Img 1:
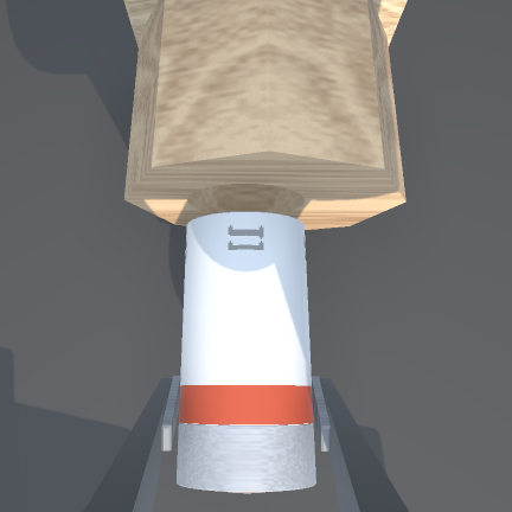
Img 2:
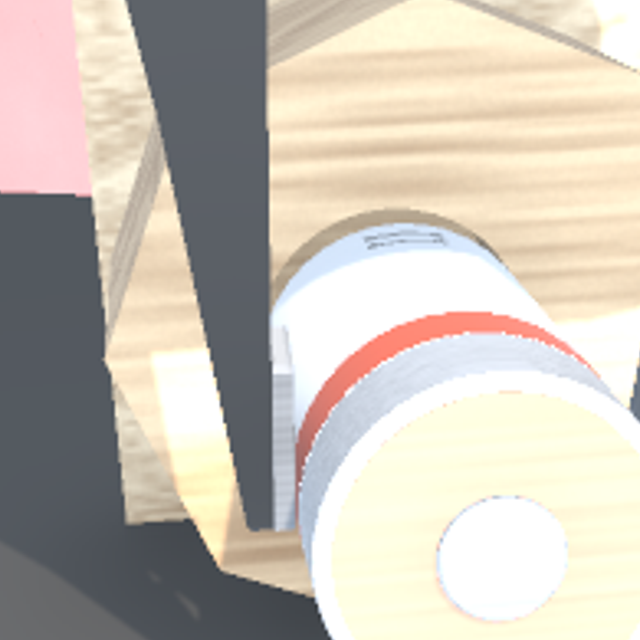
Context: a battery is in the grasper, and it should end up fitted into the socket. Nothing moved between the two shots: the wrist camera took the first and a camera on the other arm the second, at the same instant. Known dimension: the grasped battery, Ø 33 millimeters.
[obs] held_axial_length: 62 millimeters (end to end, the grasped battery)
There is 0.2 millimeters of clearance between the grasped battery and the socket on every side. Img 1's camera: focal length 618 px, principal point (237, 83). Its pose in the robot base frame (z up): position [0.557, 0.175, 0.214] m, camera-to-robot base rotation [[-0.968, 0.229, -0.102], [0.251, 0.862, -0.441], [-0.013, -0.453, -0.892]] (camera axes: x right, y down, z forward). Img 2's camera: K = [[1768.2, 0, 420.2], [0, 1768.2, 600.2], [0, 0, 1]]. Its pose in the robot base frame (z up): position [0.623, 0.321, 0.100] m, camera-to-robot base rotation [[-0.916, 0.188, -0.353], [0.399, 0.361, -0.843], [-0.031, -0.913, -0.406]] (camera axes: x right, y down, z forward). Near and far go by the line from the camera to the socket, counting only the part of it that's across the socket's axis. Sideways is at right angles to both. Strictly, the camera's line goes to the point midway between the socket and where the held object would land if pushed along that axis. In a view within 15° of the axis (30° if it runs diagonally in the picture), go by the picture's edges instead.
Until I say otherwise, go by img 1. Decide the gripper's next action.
It's lined up and straight, so slide it straight in.

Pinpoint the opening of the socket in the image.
(245, 201)

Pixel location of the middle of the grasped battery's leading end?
(245, 226)

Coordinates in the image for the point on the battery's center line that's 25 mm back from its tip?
(245, 321)

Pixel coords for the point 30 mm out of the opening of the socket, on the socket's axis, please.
(245, 312)

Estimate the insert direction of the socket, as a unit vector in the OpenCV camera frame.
[0.01, -0.89, 0.45]

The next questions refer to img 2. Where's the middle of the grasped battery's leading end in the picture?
(400, 362)

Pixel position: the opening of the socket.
(393, 346)

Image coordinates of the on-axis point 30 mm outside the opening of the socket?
(430, 422)

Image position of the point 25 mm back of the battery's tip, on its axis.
(434, 427)

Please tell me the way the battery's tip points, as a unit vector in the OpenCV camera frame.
[-0.15, -0.40, 0.90]

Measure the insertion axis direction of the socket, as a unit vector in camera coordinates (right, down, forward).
[-0.15, -0.40, 0.91]

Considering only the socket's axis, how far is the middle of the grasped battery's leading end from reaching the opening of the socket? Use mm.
7.1 mm

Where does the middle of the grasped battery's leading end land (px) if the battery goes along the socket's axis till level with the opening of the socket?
(393, 346)

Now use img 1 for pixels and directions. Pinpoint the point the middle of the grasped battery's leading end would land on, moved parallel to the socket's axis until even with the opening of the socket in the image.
(245, 201)
